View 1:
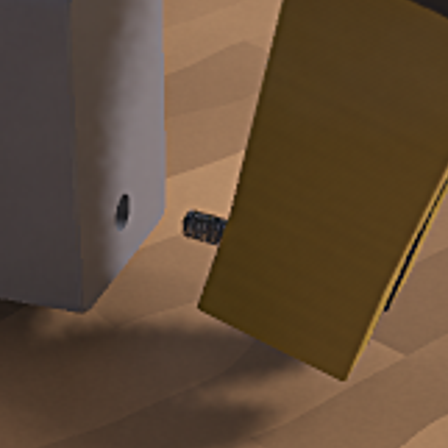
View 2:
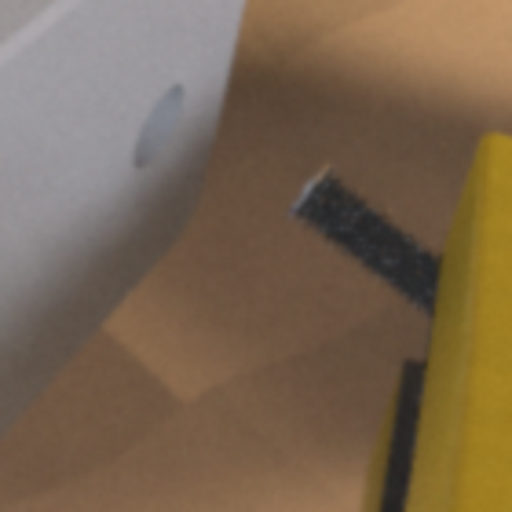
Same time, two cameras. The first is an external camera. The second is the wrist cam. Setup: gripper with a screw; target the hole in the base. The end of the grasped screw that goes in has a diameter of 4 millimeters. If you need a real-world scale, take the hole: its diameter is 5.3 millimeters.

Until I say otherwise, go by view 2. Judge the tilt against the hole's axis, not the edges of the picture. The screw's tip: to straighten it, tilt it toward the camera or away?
Away, by 8.7°.
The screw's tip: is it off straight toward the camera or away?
Toward, by 8.7°.
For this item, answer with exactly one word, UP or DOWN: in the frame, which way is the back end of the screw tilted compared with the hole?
DOWN
